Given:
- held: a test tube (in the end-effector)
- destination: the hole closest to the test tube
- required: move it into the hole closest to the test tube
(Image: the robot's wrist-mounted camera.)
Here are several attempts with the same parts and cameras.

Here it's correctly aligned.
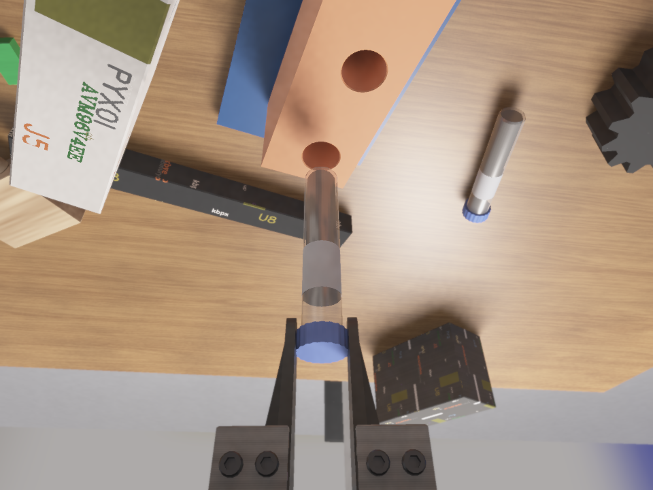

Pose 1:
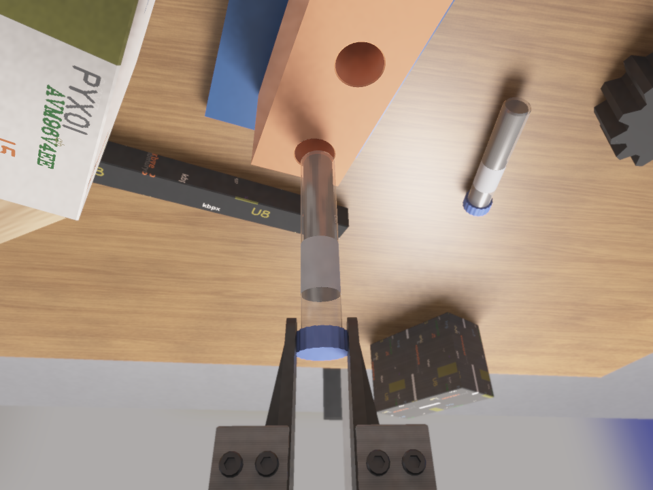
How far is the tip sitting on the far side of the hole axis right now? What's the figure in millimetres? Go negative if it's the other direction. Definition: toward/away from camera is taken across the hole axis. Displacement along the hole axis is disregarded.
-2
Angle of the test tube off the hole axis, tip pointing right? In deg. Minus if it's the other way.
-1
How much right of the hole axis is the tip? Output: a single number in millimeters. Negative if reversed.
1
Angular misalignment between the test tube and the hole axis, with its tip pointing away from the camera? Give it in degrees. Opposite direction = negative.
-6
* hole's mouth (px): (314, 154)
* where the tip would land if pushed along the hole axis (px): (317, 151)
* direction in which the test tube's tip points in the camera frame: [-0.03, -0.88, 0.47]
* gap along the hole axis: 5 mm
